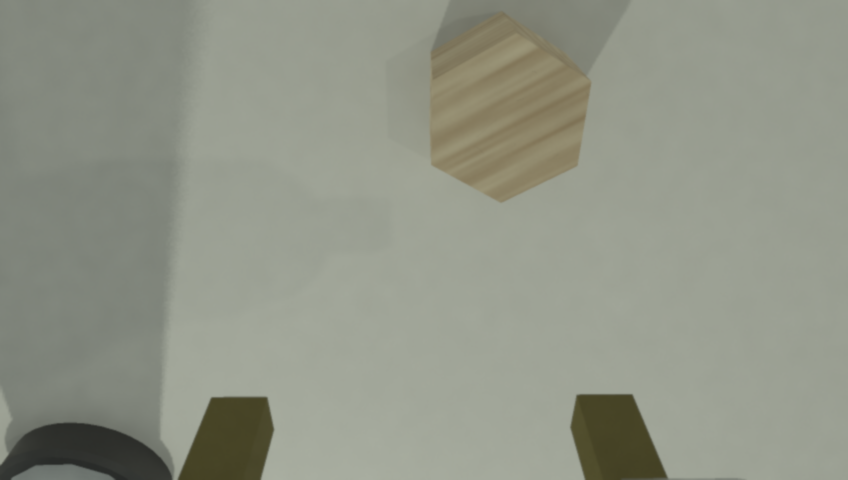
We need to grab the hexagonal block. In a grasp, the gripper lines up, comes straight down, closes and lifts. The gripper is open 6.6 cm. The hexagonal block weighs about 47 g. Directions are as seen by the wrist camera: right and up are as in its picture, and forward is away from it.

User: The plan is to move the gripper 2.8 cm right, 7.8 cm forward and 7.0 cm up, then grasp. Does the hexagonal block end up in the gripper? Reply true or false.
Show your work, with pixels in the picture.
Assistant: Open fingertips: (408, 147) and (592, 146)
Their height above the table: 2.2 cm
Way in: clear.
The fingers overlap it by 1.4 cm from their tips.
Width at the pads: 4.9 cm
Once gripped, the pads press on it head-on.
Weight: about 47 g
Center of mass: (501, 106), 1.4 cm horizontally from the middle of where it's gripped
The pads can hold that.
Answer: true

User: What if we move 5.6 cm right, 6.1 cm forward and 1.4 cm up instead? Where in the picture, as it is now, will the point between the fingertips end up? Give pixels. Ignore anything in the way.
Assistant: (591, 309)

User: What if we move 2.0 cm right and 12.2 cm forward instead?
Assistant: (468, 323)

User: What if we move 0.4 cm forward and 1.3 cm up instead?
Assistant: (422, 341)

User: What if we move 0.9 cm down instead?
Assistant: (422, 447)

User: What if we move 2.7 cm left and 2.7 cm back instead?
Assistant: (266, 450)

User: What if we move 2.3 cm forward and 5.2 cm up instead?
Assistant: (422, 181)

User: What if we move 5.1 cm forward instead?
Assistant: (422, 357)
